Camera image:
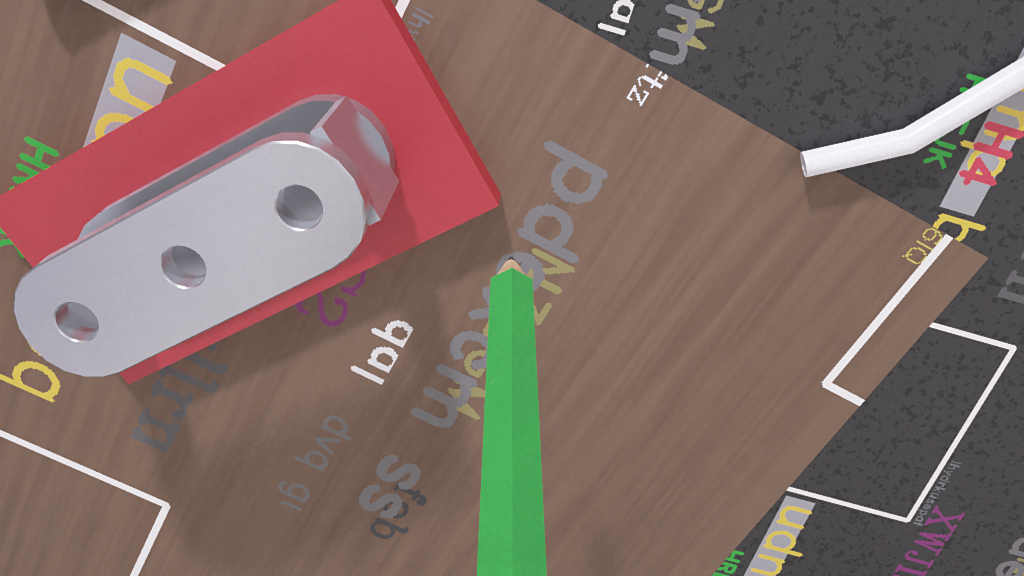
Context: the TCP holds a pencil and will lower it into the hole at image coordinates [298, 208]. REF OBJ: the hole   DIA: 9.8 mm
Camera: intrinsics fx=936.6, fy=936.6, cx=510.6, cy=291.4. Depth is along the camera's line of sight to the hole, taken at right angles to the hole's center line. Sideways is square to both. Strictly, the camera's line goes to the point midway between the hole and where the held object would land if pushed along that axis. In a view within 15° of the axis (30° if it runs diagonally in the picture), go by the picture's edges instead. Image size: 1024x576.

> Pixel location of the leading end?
(511, 258)

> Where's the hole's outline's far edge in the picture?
(291, 227)

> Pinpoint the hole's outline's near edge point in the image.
(305, 188)

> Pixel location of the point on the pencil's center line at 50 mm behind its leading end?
(511, 382)

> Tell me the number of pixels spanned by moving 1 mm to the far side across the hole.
4.3

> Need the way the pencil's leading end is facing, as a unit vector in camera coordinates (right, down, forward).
[0.00, -0.43, 0.90]

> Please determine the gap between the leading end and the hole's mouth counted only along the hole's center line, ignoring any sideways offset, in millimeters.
2 mm

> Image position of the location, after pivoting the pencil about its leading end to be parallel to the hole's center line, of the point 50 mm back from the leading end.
(492, 387)

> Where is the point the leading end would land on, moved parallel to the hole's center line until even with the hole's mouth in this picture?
(511, 254)

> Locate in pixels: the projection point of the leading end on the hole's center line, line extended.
(295, 211)

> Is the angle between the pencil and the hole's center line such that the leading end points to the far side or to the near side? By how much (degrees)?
far side, 2°

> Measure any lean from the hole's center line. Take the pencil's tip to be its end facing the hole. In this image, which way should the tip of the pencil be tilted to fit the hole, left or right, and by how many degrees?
Right, 3 degrees
